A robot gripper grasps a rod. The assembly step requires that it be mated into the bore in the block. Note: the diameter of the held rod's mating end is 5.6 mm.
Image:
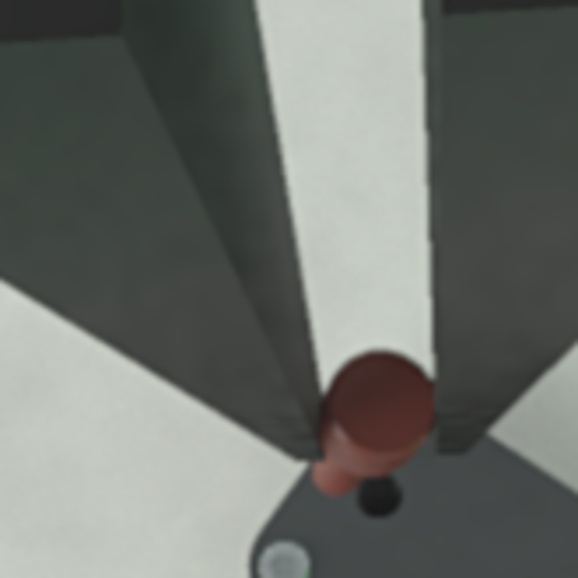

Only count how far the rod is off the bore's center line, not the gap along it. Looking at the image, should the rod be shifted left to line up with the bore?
No

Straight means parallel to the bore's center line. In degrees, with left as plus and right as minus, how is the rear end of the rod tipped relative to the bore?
-12°
